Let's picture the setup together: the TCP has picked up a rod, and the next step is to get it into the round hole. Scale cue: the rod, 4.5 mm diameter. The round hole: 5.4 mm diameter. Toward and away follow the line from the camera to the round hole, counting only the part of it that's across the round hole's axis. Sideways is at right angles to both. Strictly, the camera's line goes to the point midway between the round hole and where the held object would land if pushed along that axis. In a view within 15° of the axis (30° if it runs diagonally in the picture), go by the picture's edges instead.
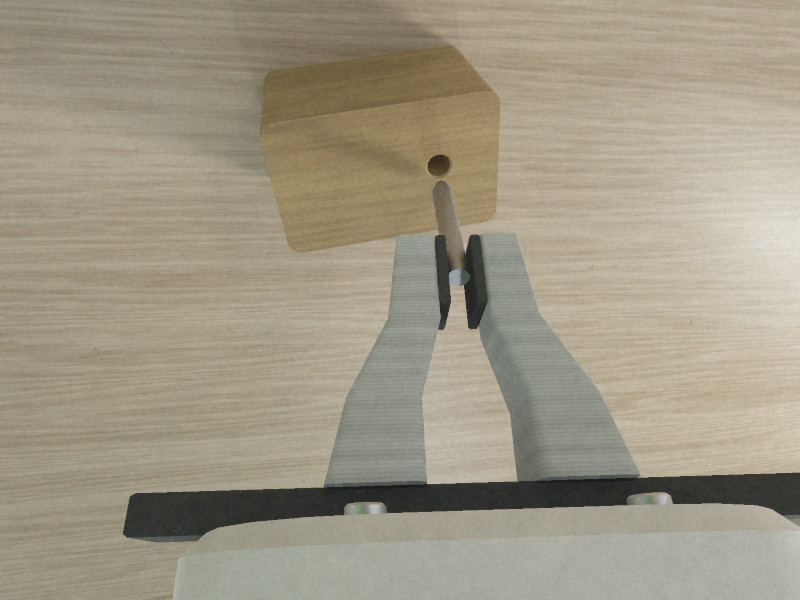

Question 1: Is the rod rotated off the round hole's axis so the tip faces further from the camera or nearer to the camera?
nearer
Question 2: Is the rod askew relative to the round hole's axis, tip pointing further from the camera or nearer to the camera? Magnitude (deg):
2° nearer
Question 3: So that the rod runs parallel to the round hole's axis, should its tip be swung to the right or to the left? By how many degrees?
8° left
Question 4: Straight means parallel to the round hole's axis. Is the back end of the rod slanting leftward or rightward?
It slants leftward.
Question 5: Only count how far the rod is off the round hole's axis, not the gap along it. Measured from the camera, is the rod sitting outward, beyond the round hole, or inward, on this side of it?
Outward
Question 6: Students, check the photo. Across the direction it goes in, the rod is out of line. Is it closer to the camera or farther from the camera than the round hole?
Farther
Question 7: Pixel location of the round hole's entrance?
(439, 166)
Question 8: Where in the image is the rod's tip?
(440, 185)
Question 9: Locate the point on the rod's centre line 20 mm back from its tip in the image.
(451, 240)
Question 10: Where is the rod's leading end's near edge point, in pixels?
(438, 181)
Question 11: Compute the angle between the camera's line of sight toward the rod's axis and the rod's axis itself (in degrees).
34
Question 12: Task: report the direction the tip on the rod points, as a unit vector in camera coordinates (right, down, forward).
[-0.05, -0.71, 0.70]
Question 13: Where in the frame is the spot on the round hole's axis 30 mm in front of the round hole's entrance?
(474, 238)
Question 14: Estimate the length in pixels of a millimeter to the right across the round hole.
4.4
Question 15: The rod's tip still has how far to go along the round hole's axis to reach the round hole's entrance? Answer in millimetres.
2.3 mm
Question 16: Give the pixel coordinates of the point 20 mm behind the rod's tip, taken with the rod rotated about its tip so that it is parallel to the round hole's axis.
(462, 232)
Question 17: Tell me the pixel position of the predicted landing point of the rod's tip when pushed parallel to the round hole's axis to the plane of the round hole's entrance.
(438, 180)
